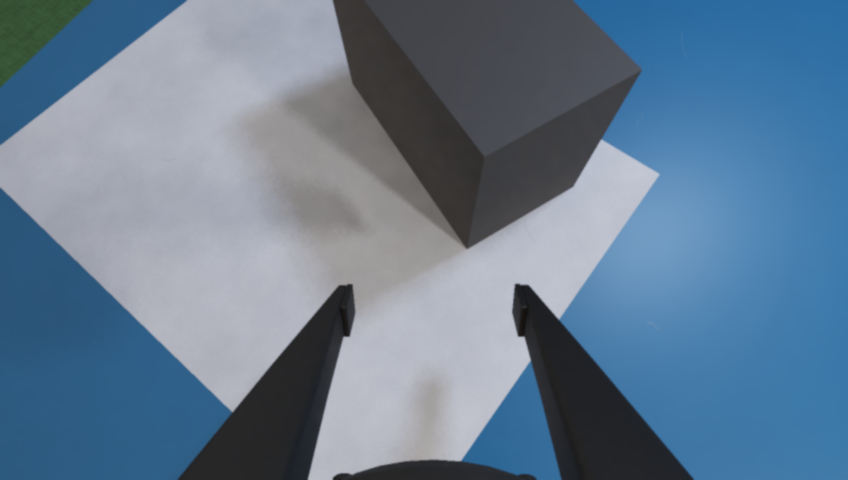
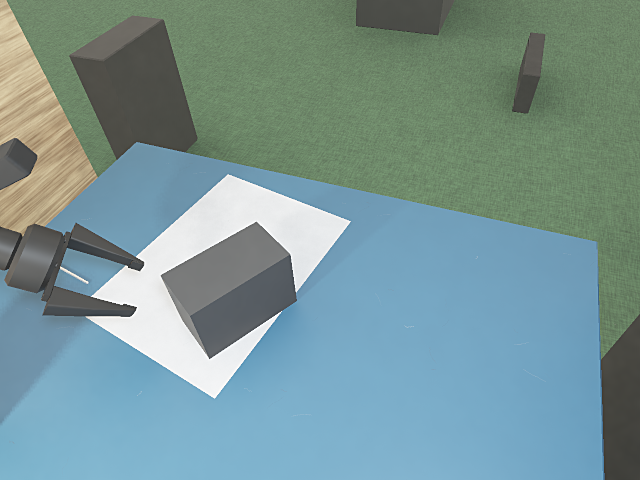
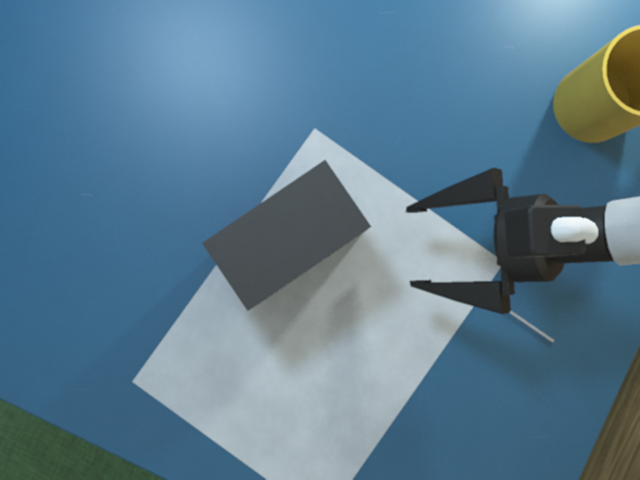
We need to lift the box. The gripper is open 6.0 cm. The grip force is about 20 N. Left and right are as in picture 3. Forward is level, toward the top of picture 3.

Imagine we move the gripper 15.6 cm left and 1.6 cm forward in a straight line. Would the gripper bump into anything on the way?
Yes.
